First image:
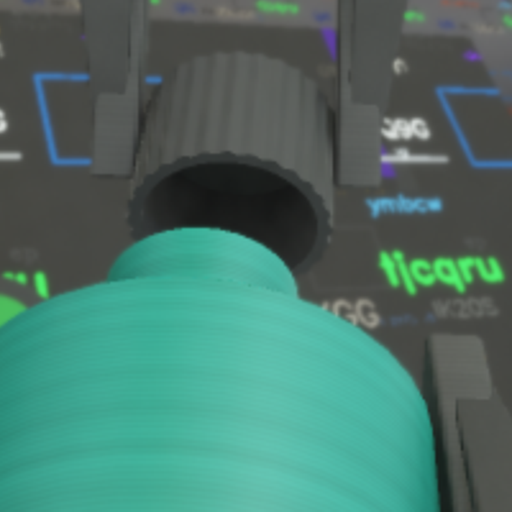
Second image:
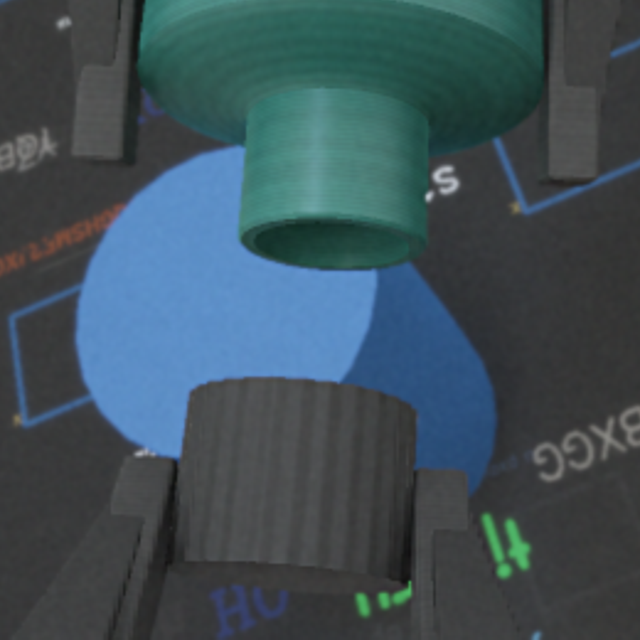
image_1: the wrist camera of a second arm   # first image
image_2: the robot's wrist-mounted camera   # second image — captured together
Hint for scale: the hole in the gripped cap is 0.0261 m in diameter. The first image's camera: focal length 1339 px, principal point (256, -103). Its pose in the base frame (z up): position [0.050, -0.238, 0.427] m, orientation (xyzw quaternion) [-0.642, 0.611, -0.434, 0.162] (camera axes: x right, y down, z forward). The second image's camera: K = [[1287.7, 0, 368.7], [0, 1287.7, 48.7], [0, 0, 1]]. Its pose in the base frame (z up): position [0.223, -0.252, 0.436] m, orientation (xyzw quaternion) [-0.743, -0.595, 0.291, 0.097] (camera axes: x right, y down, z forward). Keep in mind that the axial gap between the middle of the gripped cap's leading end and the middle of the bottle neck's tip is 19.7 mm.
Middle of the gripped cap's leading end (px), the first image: (229, 225)
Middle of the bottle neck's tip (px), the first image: (201, 294)
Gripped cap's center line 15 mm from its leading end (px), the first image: (237, 151)
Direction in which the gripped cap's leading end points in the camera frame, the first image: [-0.07, 0.57, -0.82]
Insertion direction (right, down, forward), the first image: [-0.03, 0.53, -0.85]
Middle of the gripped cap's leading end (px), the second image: (303, 406)
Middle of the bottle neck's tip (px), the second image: (331, 246)
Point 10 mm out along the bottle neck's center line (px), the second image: (327, 320)
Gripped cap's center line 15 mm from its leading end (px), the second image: (291, 525)
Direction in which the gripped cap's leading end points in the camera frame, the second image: [0.07, -0.88, 0.47]
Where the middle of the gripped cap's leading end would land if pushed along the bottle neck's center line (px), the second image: (312, 260)
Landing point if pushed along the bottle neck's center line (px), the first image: (221, 333)
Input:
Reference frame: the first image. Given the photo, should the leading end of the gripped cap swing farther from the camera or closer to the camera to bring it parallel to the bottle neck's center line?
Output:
Closer
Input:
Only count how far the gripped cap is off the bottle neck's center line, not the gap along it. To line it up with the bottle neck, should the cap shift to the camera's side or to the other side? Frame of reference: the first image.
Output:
the camera's side
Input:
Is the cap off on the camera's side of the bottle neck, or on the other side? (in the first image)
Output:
the other side
